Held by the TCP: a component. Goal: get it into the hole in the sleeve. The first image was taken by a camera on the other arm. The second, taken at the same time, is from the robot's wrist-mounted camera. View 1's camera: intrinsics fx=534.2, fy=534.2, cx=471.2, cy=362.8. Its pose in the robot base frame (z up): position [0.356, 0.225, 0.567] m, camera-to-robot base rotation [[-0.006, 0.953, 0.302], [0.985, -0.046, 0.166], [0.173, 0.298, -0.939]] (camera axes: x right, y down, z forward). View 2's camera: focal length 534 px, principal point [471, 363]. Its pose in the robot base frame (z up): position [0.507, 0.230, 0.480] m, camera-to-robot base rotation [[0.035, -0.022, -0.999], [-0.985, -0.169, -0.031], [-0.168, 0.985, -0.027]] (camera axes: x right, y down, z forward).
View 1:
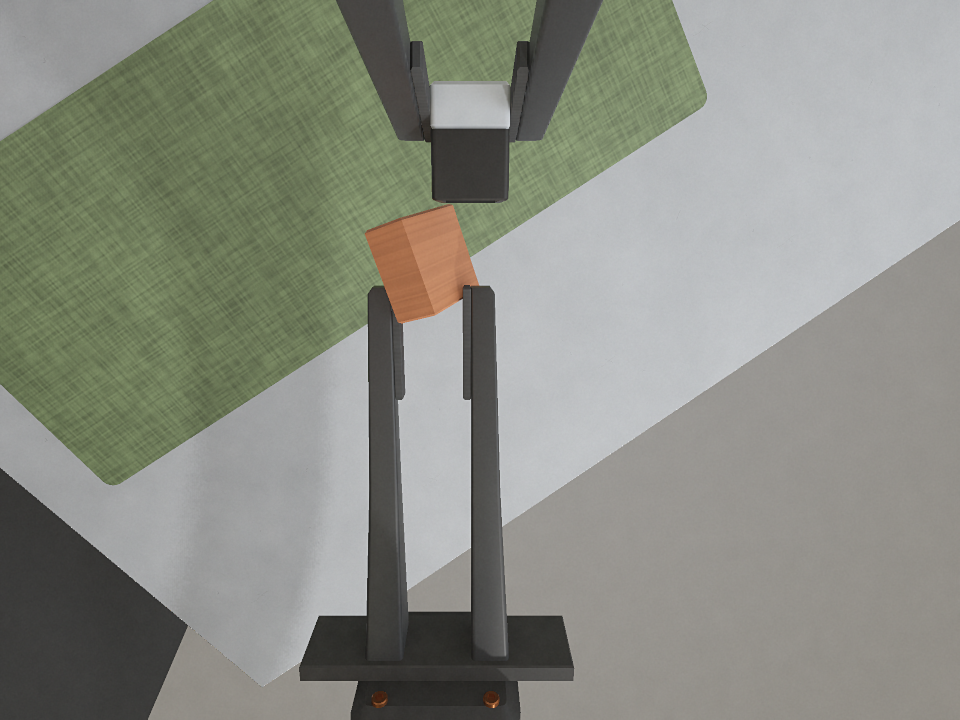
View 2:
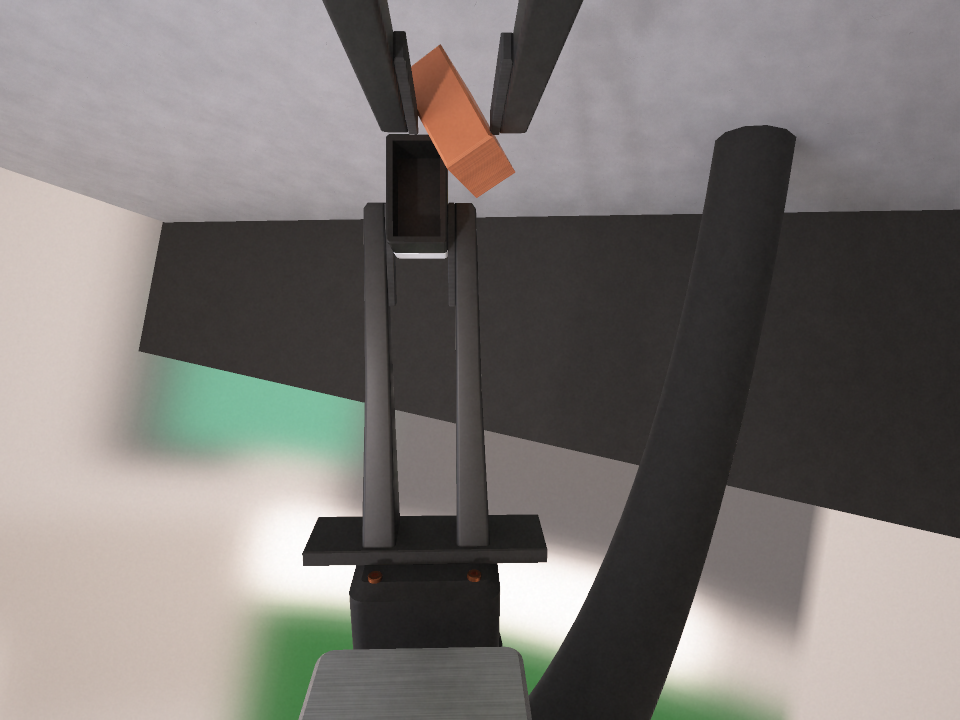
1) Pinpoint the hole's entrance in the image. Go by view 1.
[470, 201]

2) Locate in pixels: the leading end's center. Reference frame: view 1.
[410, 216]

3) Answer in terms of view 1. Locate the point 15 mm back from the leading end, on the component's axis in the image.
[428, 269]

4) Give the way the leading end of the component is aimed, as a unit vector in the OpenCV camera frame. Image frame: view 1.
[-0.32, -0.91, -0.25]

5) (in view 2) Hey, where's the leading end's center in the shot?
[474, 146]

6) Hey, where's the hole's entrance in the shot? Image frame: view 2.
[416, 188]

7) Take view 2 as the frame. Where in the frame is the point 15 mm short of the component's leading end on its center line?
[457, 124]

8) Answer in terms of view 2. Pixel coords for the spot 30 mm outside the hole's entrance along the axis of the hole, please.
[406, 146]

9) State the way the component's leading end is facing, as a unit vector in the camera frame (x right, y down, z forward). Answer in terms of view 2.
[0.29, -0.02, 0.96]

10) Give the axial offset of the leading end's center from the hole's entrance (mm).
3.5 mm

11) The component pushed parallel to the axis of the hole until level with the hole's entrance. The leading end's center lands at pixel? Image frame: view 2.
[474, 151]

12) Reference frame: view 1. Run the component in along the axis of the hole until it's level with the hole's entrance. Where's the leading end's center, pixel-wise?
[409, 202]

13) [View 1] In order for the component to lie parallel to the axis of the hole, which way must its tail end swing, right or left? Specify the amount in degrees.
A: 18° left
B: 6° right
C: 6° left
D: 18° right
A

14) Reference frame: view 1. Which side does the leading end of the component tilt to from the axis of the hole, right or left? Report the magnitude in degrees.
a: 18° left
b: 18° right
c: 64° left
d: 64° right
a

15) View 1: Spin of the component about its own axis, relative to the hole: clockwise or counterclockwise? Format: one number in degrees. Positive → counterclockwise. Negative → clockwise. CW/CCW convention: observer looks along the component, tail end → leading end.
+29

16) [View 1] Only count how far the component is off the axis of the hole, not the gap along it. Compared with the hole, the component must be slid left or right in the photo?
Right

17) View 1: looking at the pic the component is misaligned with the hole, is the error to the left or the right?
to the left

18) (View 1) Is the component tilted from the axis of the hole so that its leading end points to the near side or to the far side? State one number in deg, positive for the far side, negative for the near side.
+1

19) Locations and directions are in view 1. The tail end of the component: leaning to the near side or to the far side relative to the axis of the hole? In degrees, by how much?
Near side, 1°

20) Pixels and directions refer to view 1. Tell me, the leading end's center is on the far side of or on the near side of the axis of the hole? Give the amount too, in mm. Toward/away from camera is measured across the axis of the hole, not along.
Far side, 11.4 mm

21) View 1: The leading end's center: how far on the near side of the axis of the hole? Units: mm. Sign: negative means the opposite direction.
-11.4

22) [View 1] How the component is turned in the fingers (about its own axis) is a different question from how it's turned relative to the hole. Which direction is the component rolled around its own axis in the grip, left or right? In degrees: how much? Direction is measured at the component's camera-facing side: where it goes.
Left, 29°

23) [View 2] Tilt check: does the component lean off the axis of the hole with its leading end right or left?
Right
